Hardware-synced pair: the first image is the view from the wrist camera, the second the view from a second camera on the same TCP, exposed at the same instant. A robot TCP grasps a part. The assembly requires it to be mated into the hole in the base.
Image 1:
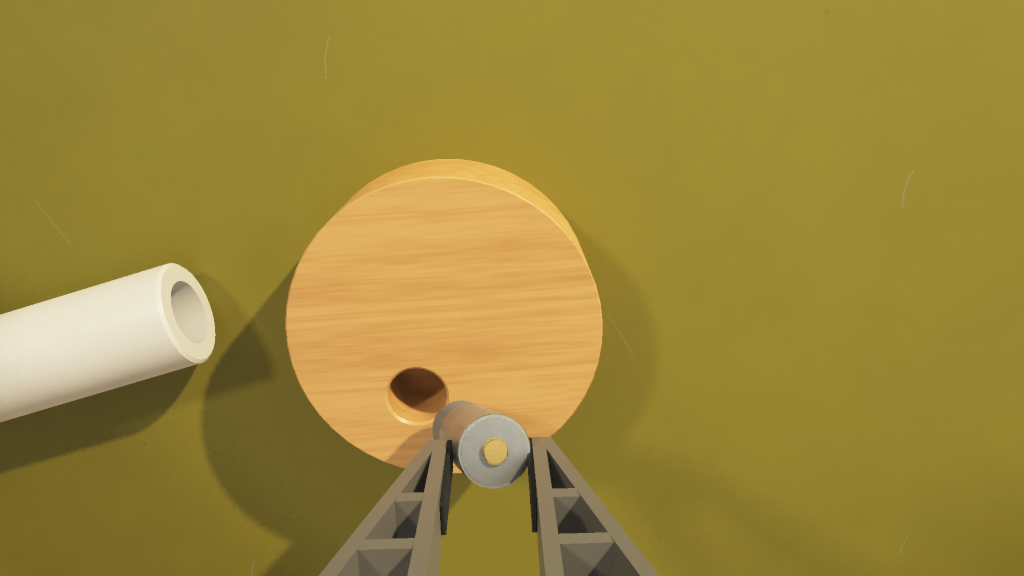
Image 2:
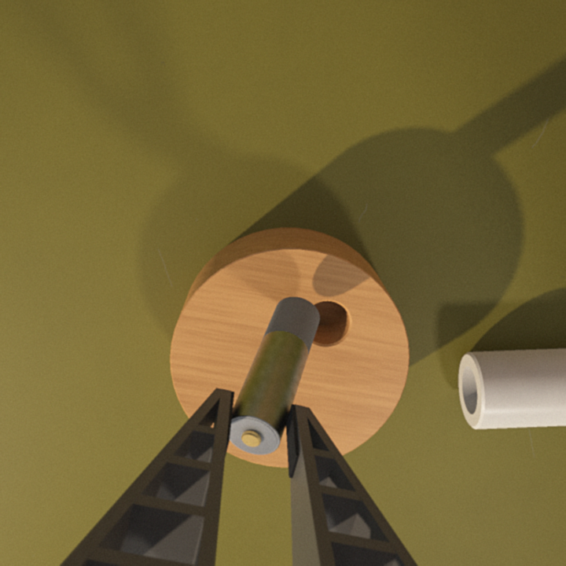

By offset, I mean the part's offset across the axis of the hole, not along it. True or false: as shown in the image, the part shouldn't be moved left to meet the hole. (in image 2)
True
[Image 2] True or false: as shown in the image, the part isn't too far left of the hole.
False
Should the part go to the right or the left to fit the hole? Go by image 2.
It should go to the right.
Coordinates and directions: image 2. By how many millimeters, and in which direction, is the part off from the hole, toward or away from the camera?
9 mm toward the camera
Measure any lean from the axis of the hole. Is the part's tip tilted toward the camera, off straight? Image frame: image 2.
Yes.
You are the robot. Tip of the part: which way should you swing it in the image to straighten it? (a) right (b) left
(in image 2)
b
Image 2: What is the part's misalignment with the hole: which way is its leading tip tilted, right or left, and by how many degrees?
Right, 19 degrees
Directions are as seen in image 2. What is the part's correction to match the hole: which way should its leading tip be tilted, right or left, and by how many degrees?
Left, 19 degrees
